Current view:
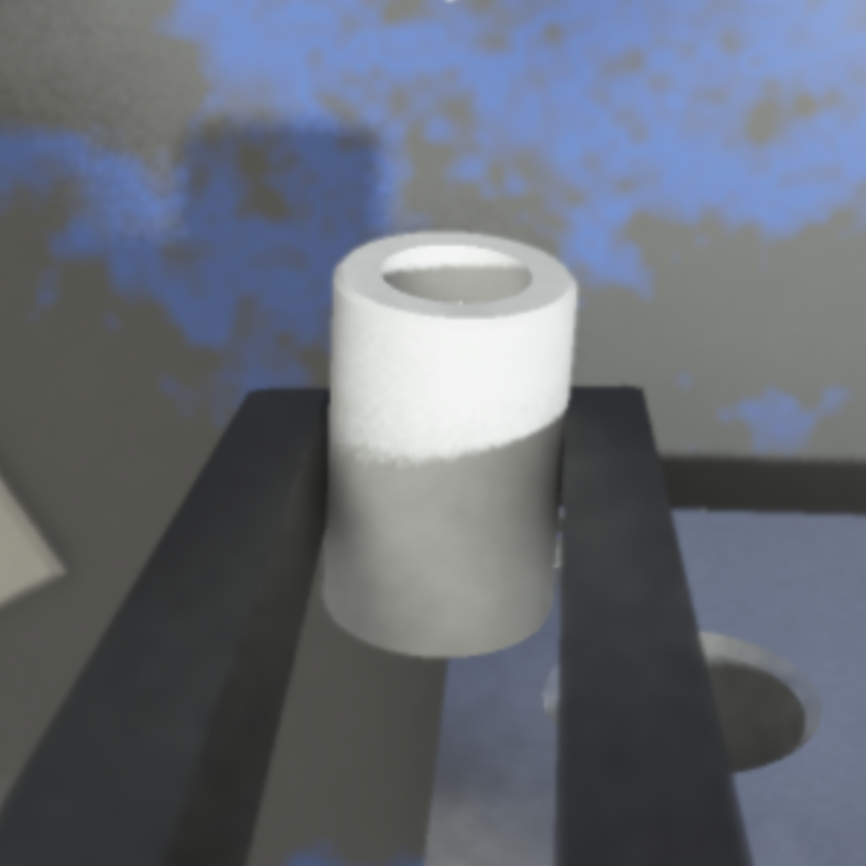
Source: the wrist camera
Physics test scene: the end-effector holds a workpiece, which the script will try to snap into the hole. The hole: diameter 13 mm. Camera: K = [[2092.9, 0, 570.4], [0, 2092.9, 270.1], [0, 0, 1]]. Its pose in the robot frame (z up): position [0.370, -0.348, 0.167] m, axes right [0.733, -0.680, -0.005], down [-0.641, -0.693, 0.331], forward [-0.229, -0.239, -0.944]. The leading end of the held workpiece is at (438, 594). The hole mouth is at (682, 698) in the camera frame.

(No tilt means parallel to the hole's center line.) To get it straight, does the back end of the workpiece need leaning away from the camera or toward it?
Away from the camera
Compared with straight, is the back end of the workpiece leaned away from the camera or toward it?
Toward the camera
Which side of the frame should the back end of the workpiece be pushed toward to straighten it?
Left
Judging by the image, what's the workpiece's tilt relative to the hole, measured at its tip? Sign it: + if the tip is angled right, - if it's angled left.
-3°
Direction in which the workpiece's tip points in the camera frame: [-0.07, 0.93, 0.37]
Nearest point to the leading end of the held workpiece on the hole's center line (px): (687, 599)
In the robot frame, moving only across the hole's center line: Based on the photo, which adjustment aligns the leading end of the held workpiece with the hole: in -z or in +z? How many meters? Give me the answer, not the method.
0.0003 m -z
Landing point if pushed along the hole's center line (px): (437, 694)
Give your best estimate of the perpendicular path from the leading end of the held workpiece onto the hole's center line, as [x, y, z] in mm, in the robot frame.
[9.1, -9.0, -0.3]
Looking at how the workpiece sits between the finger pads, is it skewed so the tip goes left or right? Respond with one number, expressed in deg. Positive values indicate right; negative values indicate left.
-5
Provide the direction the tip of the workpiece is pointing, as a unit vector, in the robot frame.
[-0.73, -0.68, -0.04]
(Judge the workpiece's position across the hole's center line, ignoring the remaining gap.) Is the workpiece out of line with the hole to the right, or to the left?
left
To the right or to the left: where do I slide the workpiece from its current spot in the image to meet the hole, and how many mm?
To the right, 12.8 mm
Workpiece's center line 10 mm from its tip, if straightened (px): (439, 415)
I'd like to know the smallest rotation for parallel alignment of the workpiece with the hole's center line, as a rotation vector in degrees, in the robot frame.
[-2, 2, 2]
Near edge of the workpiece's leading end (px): (429, 656)
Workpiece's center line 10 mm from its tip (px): (448, 419)
